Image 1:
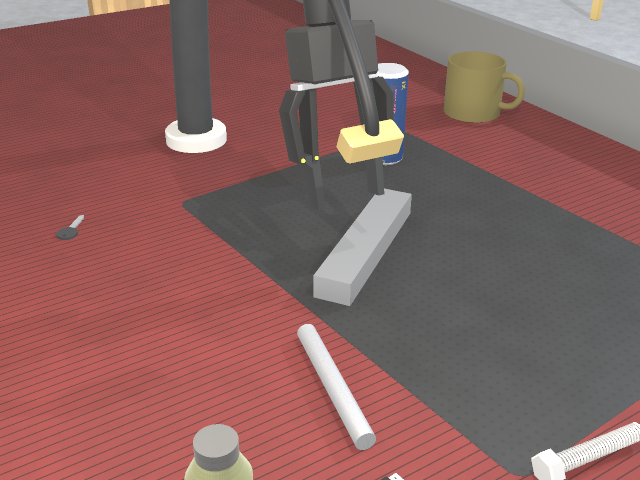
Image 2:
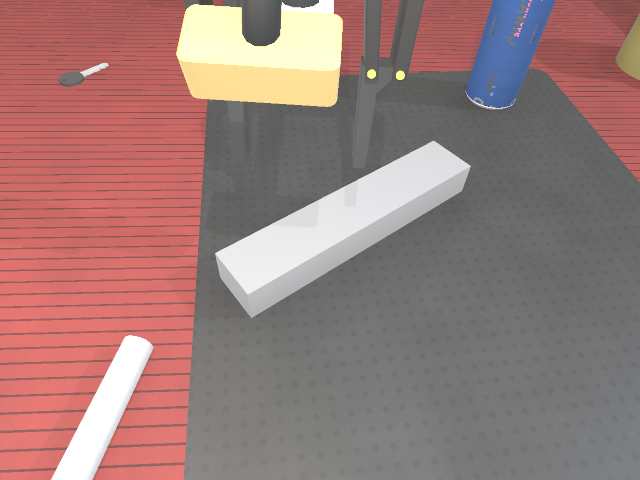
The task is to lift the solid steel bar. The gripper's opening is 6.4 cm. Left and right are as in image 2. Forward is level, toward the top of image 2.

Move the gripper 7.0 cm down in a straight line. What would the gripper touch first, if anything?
The solid steel bar
